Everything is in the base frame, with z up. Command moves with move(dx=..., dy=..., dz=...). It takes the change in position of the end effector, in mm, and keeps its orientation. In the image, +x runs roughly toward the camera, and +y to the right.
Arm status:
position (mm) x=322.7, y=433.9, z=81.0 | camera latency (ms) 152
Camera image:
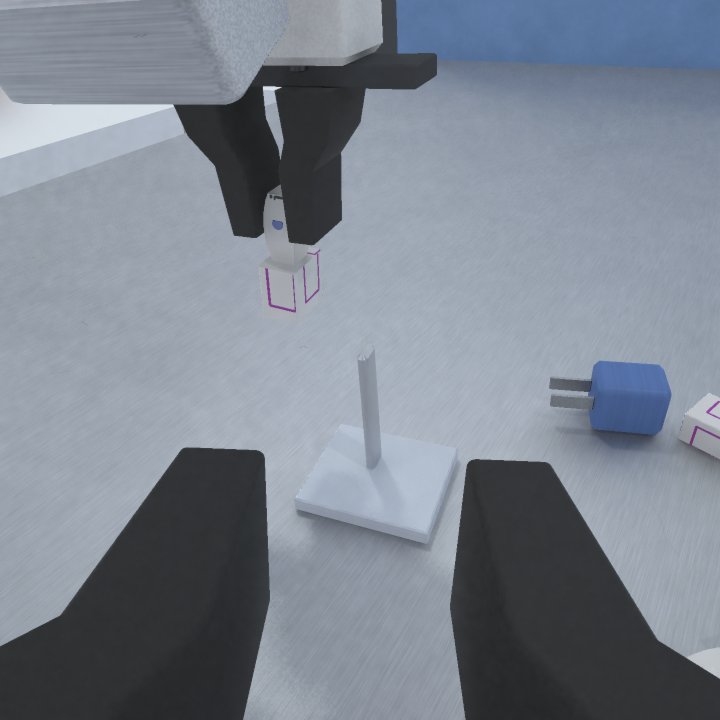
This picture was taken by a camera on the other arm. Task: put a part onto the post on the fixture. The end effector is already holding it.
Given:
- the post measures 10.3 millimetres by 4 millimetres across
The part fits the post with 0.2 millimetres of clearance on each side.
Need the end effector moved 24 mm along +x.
move(dx=24.0, dy=0.0, dz=0.0)
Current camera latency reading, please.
152 ms
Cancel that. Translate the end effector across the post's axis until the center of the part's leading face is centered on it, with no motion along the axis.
move(dx=18.4, dy=24.7, dz=0.0)
